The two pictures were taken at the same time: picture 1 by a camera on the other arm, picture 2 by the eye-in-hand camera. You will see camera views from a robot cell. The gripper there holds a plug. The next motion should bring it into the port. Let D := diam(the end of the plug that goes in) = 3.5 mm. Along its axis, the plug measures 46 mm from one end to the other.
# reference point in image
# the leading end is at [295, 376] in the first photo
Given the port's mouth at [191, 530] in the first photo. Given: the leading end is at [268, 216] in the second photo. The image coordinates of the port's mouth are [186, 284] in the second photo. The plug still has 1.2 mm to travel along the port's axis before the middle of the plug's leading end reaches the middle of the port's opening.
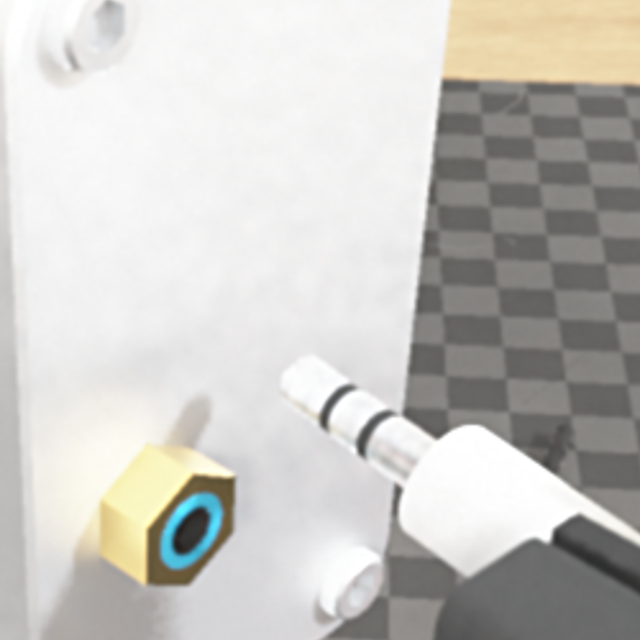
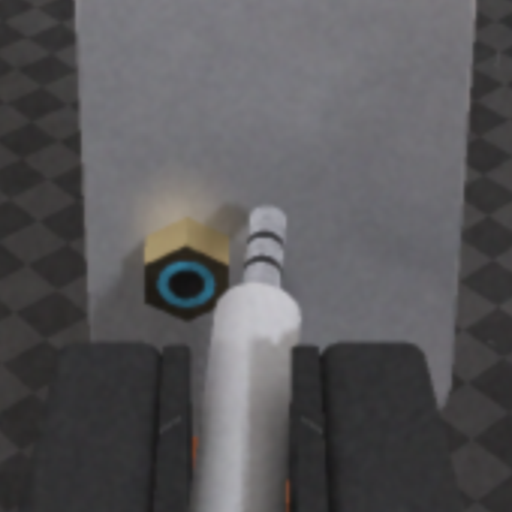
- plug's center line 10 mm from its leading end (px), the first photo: [400, 450]
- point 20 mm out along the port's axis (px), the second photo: [180, 427]
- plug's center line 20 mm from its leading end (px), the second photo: [252, 363]
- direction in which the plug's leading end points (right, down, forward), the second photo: [0.08, -0.47, 0.88]
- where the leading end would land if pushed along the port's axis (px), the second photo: [268, 208]
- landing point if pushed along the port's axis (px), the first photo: [281, 369]
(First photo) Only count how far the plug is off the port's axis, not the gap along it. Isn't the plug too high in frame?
Yes
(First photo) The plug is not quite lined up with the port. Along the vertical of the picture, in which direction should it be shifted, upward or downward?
Downward
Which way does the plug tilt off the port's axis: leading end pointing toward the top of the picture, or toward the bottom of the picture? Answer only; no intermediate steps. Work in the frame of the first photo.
up
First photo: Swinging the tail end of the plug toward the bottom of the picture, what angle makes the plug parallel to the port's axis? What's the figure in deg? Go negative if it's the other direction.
-5
